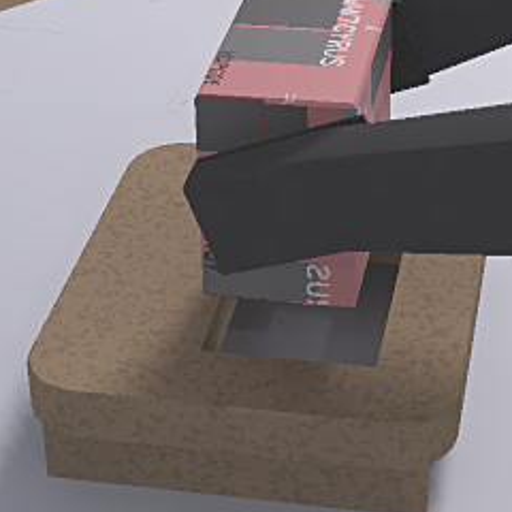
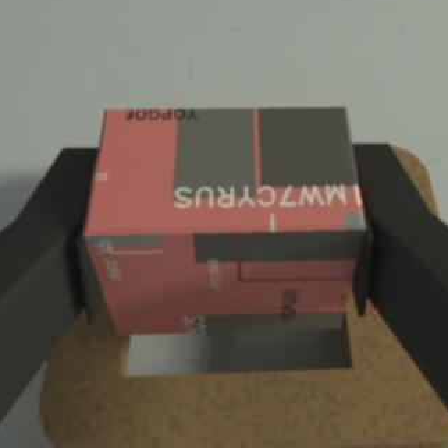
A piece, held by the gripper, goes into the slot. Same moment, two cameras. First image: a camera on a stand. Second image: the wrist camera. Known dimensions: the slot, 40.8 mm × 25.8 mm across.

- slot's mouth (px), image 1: [310, 283]
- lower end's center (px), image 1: [300, 237]
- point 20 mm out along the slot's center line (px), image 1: [310, 170]
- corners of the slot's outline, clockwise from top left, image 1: [254, 211], [409, 223], [376, 367], [200, 350]
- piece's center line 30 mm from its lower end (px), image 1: [298, 56]
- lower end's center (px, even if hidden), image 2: [230, 273]
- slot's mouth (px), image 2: [236, 303]
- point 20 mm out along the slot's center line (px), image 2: [235, 248]
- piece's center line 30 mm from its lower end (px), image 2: [226, 173]
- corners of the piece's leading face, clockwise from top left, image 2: [134, 225], [324, 221], [336, 326], [122, 333]
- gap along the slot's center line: 9 mm
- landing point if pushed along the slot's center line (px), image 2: [231, 296]
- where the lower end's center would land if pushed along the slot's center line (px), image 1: [301, 286]
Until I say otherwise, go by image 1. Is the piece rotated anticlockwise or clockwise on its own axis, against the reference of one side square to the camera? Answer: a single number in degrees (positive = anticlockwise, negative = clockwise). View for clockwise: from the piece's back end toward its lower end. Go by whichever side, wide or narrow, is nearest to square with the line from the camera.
-10
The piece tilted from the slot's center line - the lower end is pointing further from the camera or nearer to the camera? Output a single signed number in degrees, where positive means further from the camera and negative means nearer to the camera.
0
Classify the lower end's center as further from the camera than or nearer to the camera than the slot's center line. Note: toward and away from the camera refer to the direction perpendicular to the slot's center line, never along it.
nearer
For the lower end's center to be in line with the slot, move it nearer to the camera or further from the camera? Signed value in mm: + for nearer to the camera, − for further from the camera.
-1
